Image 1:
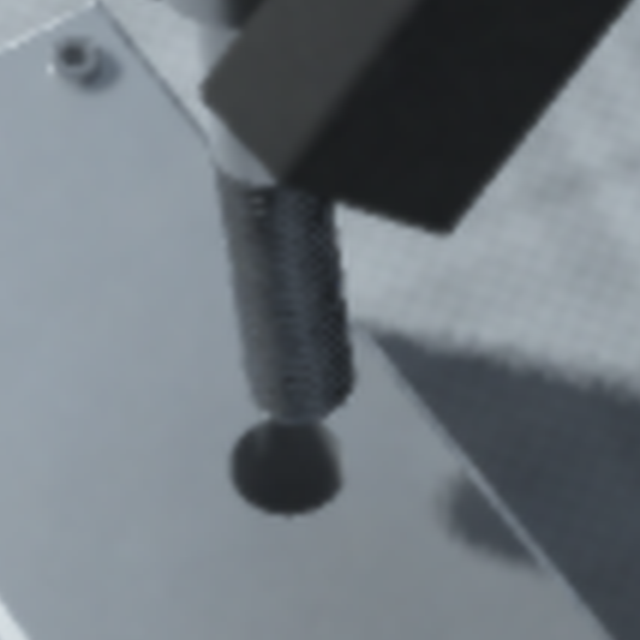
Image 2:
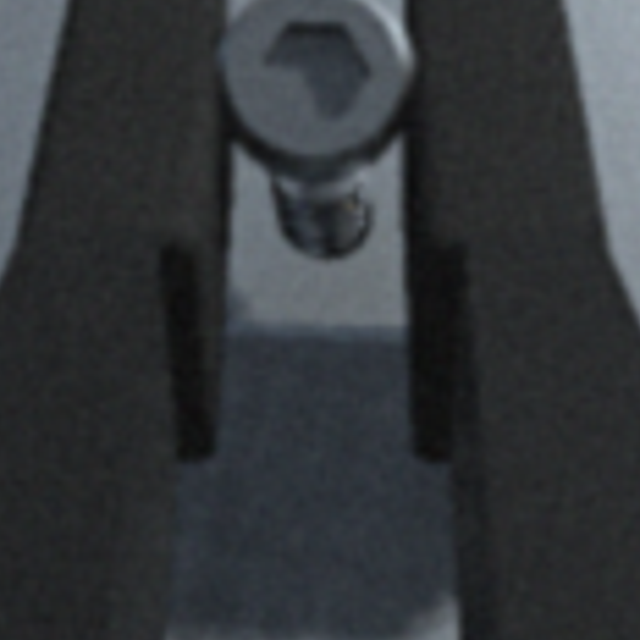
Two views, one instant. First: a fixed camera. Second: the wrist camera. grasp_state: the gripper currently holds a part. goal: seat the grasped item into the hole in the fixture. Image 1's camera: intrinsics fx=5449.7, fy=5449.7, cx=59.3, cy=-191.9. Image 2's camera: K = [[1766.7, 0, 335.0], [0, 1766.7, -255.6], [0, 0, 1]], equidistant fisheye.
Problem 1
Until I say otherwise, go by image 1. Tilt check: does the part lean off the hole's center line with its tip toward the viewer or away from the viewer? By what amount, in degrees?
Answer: 2° toward
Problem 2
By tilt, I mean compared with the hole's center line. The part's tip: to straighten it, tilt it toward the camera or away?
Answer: Away, by 2°.
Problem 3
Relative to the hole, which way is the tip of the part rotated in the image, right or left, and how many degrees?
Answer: Right, 4 degrees
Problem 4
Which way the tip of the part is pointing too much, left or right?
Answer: It points too much to the right.
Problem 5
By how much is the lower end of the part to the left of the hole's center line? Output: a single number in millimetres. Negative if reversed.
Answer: -1
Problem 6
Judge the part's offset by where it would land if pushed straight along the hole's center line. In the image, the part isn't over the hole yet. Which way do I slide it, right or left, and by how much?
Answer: Left, 1 mm
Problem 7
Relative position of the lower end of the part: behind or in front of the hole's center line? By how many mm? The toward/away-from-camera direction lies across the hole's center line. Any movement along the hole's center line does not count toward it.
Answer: 1 mm behind
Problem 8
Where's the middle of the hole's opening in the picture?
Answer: (288, 465)
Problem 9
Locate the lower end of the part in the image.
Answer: (301, 382)
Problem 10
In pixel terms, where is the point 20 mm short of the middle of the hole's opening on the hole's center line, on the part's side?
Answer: (283, 307)
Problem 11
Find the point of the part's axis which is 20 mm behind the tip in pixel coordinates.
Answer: (277, 211)
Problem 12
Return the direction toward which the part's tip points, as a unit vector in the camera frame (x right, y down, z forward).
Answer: [0.11, 0.66, 0.74]
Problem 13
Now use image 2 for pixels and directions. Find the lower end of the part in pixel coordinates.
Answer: (320, 216)
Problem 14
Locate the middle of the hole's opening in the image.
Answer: (328, 216)
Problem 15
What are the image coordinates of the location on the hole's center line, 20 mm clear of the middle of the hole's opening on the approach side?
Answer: (312, 184)
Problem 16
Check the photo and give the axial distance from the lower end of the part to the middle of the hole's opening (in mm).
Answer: 10
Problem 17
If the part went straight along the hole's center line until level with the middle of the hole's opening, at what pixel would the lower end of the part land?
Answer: (327, 229)
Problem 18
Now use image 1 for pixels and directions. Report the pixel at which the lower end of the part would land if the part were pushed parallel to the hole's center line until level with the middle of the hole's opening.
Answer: (303, 457)
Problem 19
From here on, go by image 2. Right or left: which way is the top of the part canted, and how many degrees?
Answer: Right, 4 degrees
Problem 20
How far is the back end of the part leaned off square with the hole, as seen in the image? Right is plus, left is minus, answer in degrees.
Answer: 4°
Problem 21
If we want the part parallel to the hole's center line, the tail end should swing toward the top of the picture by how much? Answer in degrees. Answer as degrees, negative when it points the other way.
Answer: -2
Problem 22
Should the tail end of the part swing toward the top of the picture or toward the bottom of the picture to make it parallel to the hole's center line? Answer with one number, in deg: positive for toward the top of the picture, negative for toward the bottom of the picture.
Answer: -2
